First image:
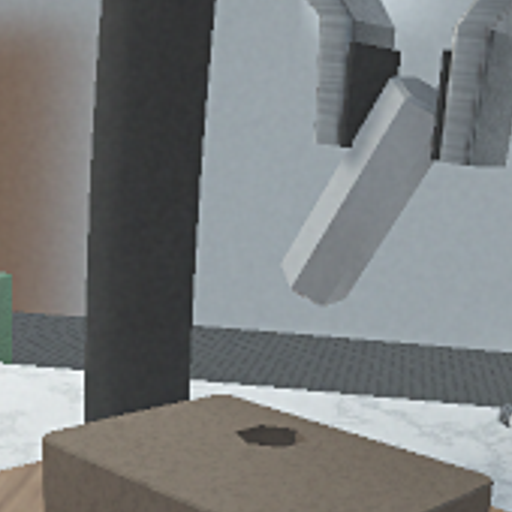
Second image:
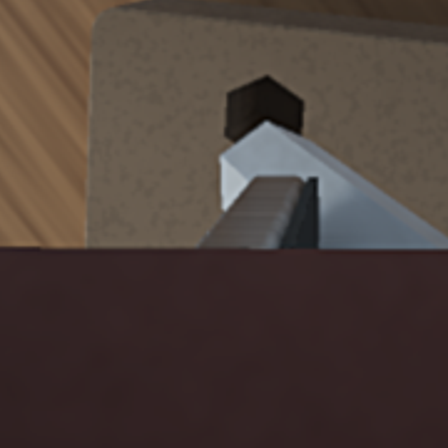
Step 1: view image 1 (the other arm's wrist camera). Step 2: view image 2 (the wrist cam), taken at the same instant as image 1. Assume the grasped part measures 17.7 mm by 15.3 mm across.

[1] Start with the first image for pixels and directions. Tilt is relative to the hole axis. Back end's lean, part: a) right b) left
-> a

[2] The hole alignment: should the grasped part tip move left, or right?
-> Left

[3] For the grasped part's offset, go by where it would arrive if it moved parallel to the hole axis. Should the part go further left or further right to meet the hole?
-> left

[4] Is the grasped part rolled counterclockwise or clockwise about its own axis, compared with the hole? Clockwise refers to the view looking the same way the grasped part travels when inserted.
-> Counterclockwise

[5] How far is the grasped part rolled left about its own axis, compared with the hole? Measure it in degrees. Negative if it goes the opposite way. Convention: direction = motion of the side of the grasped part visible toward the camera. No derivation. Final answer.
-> -6

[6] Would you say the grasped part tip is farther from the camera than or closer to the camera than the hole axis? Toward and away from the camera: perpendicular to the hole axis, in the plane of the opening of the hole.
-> Closer

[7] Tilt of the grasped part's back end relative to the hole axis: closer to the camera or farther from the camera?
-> Closer

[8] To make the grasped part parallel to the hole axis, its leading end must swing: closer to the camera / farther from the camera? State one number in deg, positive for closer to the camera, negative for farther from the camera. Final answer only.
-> 25
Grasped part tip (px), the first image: [310, 285]
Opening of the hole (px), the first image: [271, 436]
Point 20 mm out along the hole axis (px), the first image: [276, 360]
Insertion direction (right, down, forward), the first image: [-0.05, 0.96, 0.27]
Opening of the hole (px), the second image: [264, 119]
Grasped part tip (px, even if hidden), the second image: [265, 172]
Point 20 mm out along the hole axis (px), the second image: [241, 142]
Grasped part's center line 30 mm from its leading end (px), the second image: [347, 243]
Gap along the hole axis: 40.2 mm
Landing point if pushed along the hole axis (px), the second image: [306, 118]
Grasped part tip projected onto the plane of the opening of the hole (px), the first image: [300, 443]
